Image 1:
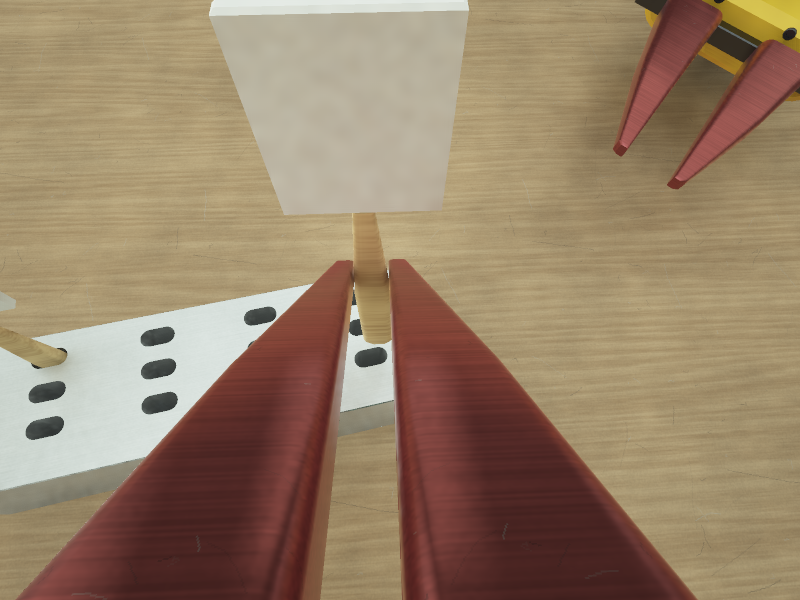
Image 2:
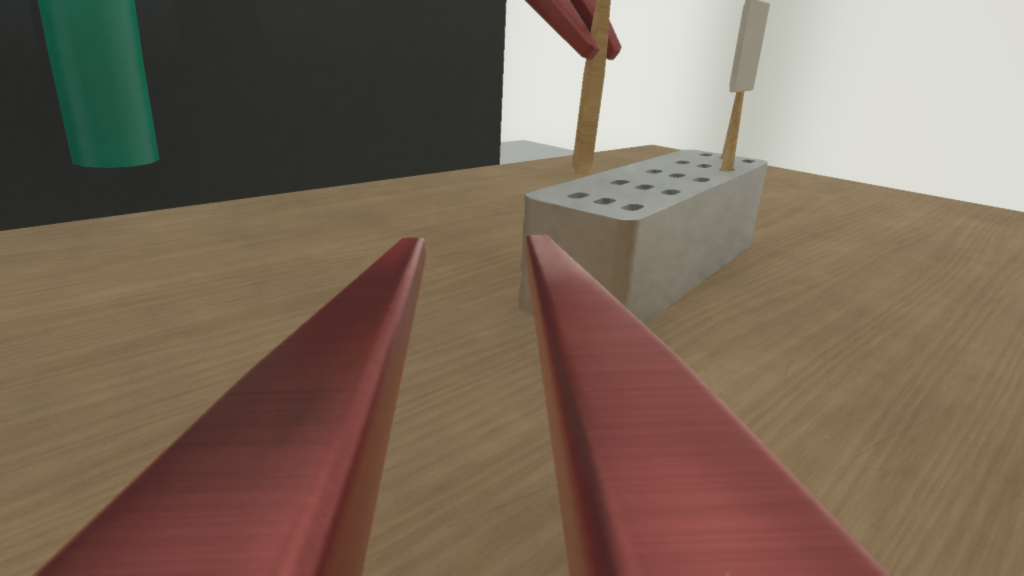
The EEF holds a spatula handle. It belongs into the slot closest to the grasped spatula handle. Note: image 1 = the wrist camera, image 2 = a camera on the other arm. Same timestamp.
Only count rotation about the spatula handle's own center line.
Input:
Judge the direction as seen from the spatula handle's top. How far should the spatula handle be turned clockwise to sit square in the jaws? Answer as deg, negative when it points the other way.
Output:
0
